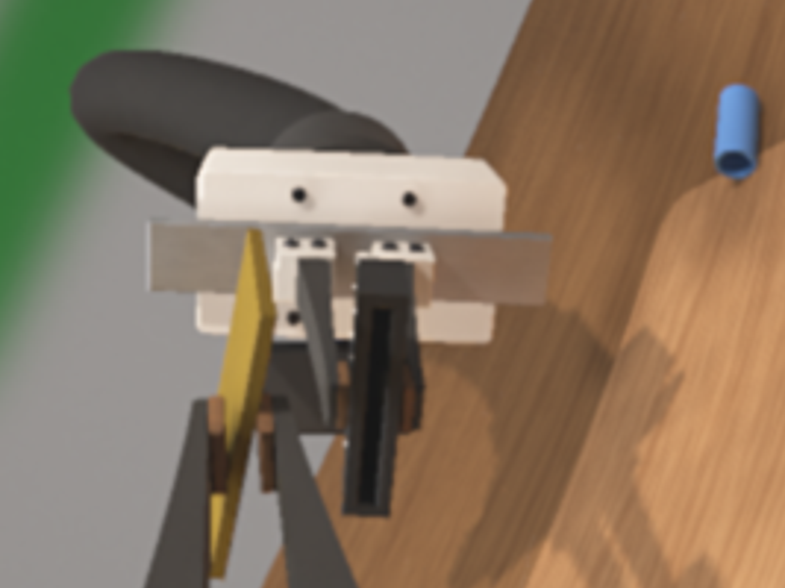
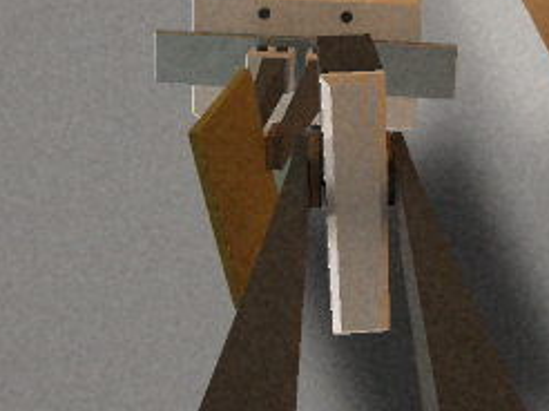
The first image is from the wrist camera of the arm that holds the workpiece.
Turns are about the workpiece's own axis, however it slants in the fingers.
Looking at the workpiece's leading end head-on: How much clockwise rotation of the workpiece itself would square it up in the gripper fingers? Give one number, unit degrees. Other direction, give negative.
+13

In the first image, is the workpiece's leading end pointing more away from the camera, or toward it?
Away
